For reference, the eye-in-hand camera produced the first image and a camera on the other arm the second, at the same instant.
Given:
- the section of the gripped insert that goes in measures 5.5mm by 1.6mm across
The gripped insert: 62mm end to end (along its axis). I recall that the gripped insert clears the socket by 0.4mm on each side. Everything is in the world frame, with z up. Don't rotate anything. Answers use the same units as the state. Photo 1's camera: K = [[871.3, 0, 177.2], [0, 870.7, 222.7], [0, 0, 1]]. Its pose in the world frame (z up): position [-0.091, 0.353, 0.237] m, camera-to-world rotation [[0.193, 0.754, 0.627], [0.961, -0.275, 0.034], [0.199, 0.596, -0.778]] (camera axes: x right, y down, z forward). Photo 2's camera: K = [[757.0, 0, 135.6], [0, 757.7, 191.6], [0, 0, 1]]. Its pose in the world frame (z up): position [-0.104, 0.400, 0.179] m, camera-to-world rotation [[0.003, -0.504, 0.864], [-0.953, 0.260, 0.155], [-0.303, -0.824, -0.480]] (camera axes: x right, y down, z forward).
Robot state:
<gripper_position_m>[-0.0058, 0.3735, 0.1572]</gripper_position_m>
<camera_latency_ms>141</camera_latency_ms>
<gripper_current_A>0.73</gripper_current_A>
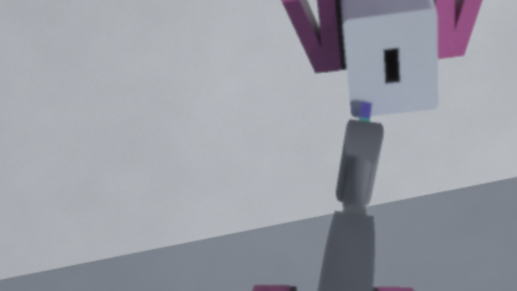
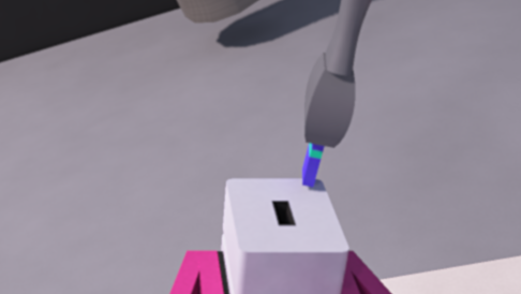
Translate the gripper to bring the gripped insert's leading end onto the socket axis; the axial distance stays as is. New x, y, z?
[-0.0140, 0.3781, 0.1584]
